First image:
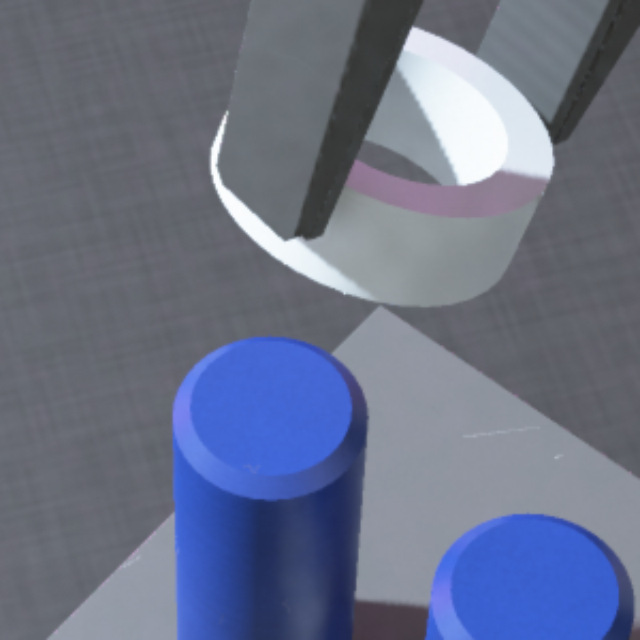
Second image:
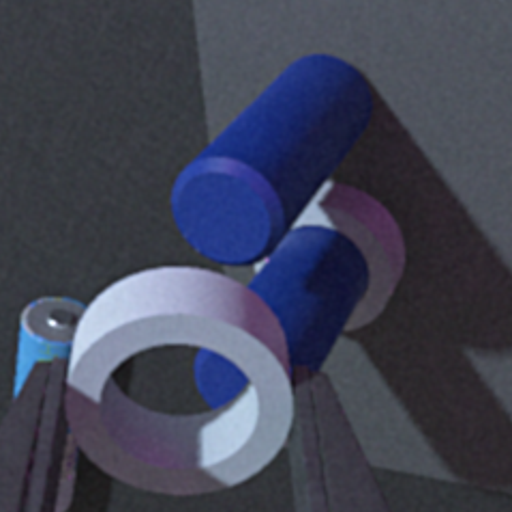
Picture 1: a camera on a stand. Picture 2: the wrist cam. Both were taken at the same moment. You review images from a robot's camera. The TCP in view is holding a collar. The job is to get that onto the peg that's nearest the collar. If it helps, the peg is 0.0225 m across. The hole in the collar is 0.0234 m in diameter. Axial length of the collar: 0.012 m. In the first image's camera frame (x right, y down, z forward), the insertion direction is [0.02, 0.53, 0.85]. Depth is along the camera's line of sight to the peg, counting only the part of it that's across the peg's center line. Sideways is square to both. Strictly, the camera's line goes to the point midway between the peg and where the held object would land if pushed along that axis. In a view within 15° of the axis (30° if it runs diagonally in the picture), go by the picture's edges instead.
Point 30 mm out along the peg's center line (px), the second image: [150, 300]
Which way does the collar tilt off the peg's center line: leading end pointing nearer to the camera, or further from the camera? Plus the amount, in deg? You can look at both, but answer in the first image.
17° nearer
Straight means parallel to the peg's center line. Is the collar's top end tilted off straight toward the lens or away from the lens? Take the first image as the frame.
Away from the lens, 17 degrees.
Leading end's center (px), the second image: [179, 357]
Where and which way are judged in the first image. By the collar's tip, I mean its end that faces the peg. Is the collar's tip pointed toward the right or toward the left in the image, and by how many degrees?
Toward the left, 17°
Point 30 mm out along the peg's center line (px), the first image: [275, 251]
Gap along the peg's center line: 36.0 mm
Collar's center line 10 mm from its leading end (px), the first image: [394, 128]
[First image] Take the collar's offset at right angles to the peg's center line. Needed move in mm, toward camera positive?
2.4 mm
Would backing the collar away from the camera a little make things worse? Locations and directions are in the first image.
Yes
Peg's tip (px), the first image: [270, 407]
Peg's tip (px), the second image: [222, 218]
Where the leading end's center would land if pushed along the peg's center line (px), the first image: [349, 393]
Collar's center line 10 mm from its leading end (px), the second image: [178, 399]
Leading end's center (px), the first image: [361, 202]
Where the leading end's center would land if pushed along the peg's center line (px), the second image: [262, 249]
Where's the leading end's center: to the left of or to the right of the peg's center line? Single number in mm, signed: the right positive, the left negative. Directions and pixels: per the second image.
9.2
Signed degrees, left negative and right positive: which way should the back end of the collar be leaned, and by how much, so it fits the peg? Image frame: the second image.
-20°
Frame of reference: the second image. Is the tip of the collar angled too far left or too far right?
Too far left
